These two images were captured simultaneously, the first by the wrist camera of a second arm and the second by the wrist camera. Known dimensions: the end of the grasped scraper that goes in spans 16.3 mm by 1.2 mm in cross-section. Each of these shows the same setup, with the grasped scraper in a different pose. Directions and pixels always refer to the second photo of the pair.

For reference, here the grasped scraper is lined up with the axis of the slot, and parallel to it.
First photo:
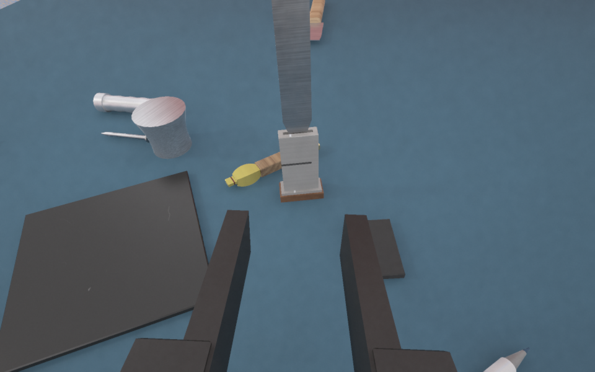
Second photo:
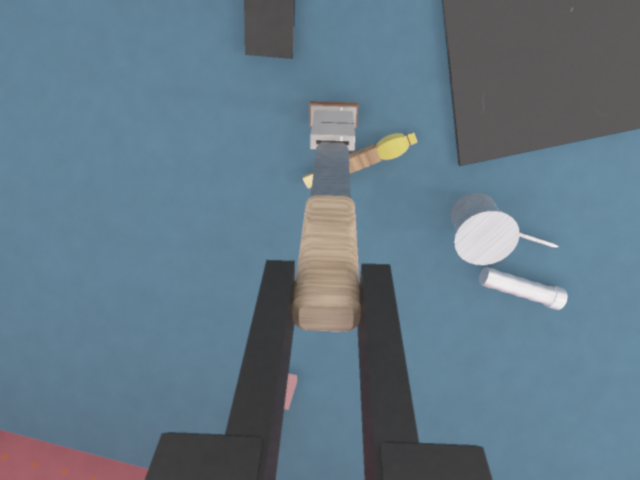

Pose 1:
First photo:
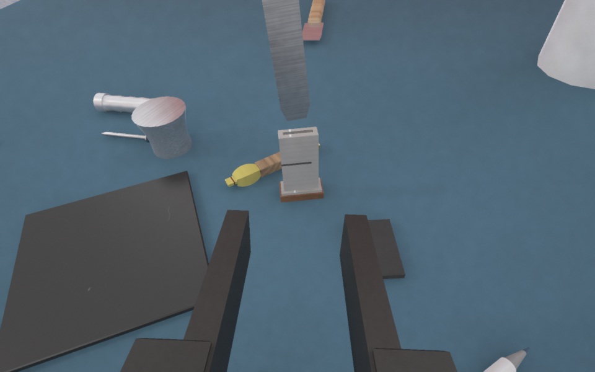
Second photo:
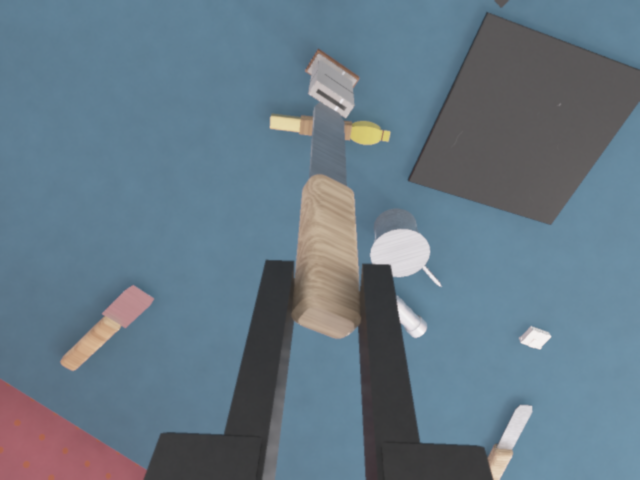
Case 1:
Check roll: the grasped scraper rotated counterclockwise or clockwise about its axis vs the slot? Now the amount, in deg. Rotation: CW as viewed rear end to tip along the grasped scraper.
counterclockwise, 2 degrees

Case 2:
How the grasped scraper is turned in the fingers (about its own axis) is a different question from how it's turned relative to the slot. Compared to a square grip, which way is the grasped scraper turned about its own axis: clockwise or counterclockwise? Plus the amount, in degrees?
clockwise, 29 degrees

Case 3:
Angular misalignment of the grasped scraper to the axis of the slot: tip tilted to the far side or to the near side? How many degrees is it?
near side, 6 degrees

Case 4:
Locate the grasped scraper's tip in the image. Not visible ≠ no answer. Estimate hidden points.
(329, 107)

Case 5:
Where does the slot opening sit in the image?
(331, 99)
